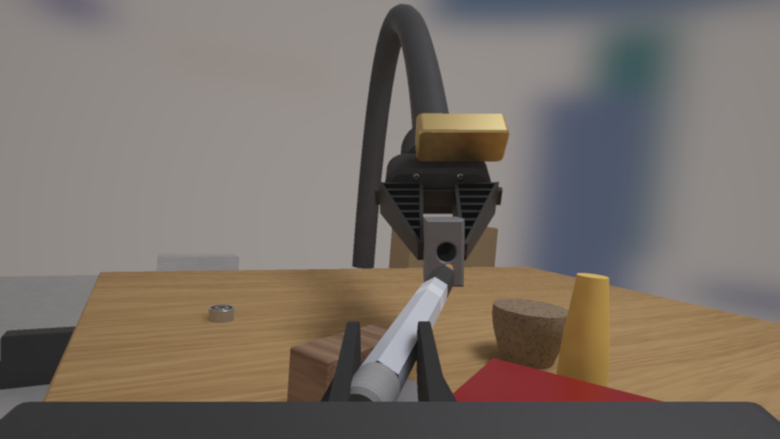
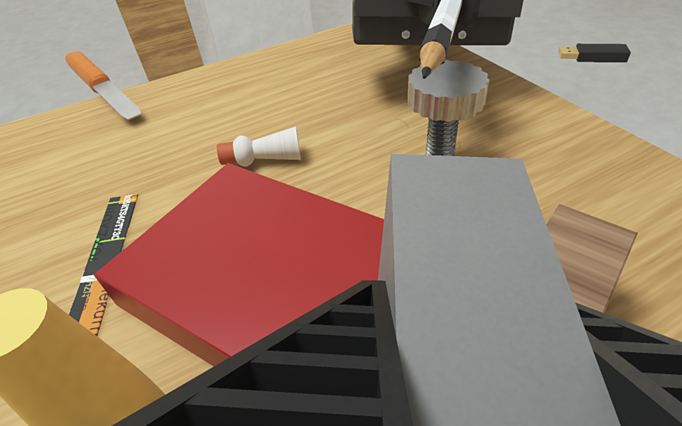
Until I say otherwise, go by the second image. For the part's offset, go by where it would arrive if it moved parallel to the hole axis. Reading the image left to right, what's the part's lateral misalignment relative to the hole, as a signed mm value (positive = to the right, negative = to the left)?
+2.9 mm
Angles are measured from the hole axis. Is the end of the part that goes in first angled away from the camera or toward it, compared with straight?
toward
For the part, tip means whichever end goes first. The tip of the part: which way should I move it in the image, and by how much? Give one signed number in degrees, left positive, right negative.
-11°
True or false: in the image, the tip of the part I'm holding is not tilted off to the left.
False
